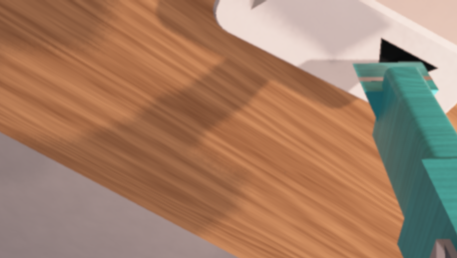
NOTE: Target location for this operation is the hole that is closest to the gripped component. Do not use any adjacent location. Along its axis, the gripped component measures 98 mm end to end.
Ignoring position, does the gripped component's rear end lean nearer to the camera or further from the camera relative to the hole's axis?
nearer
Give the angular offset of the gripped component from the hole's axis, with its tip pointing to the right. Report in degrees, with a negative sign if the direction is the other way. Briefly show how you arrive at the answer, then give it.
Tip at (382, 80)
50 mm back along its center line: (428, 175)
If it were straight, that would be at (366, 204)
The difference has a component of 56.9 px to the right
At about 4.06 px/mm, that's 56.9 / 4.06 = 14.0 mm
Its rear end leans asin(14.0 / 50) = 16° that way, so its tip points to the left
So: -16
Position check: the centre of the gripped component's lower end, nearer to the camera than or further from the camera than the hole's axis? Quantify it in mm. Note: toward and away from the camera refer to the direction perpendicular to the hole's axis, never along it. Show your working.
Tip at (382, 80), hole at (398, 66)
Gap along the axis ≈ 14.5 mm
Pushed straight in, it lands at (386, 51)
Its miss has a component of 15.1 px nearer to the camera
Scale that way ≈ 2.53 px/mm
Offset = 15.1 / 2.53 = 6.0 mm
So: 6.0 mm nearer
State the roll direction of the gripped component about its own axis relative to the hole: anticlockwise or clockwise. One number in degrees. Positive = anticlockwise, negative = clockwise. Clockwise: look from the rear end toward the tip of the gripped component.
23
